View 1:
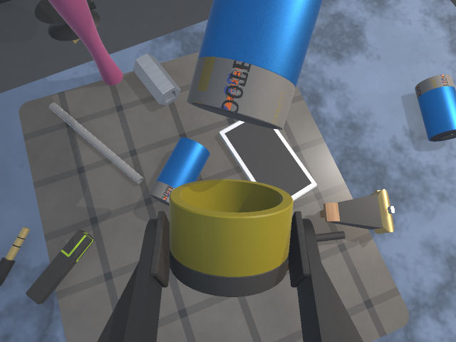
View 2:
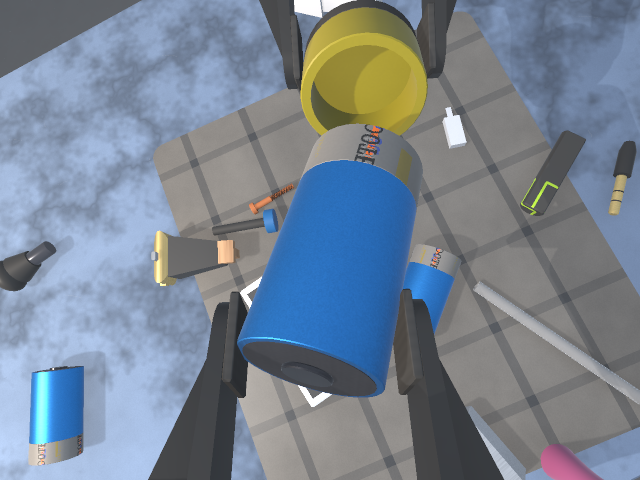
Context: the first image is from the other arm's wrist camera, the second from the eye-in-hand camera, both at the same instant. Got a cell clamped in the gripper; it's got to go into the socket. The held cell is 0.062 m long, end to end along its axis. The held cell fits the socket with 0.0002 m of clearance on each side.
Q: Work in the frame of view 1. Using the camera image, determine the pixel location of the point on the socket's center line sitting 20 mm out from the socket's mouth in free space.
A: (233, 132)
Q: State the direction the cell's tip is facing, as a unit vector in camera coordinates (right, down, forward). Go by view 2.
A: [0.26, -0.81, 0.52]
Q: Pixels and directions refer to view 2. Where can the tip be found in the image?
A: (365, 168)
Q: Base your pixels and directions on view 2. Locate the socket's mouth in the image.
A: (363, 98)
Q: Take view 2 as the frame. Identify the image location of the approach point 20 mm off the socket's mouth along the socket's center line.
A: (366, 136)
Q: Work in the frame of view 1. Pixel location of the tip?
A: (234, 116)
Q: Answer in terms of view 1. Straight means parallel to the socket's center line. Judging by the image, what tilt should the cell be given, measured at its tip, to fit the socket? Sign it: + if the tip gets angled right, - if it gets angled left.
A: 14°
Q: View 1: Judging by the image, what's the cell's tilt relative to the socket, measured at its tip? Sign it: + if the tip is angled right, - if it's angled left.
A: -14°
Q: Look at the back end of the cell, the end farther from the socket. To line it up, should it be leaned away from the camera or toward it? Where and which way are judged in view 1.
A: Toward it
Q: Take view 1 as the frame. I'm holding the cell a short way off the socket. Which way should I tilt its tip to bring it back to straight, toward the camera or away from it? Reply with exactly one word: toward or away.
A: away
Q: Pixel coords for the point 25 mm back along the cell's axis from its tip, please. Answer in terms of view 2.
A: (346, 236)
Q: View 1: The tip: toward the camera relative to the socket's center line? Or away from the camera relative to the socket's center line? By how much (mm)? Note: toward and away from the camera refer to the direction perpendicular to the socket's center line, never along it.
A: 7.7 mm away
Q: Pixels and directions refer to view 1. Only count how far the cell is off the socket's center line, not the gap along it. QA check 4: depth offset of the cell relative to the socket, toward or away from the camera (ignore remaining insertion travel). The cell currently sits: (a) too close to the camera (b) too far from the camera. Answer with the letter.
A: b
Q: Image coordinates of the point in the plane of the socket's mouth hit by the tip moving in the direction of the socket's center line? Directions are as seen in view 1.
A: (231, 187)
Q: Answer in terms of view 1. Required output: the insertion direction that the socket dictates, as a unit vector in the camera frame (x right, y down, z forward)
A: [-0.04, 0.97, 0.22]
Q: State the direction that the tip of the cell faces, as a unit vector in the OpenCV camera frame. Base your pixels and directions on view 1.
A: [-0.27, 0.95, 0.13]
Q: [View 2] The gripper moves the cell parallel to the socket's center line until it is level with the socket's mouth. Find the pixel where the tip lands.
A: (362, 119)
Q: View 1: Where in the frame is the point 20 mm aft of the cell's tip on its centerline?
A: (251, 56)
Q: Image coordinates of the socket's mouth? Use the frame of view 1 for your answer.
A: (231, 194)
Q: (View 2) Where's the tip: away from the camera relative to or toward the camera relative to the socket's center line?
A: away
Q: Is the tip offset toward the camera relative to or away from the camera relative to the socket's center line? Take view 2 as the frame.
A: away
